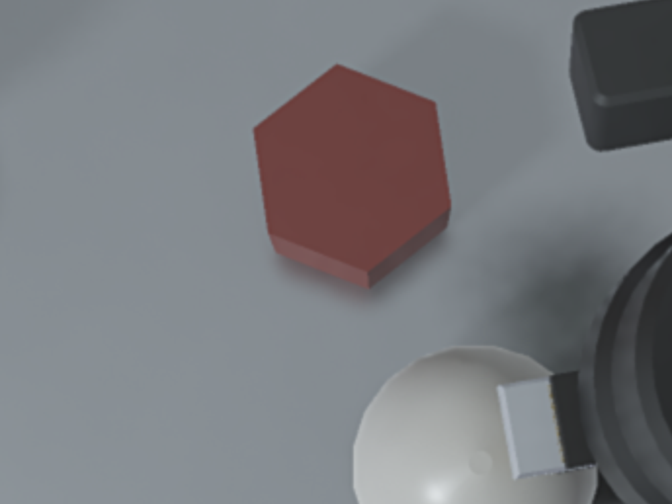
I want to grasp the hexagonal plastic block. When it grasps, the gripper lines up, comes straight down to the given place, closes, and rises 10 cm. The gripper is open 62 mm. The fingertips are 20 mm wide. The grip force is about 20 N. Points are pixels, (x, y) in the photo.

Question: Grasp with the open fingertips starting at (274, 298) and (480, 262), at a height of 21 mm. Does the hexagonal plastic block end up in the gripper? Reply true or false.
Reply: false
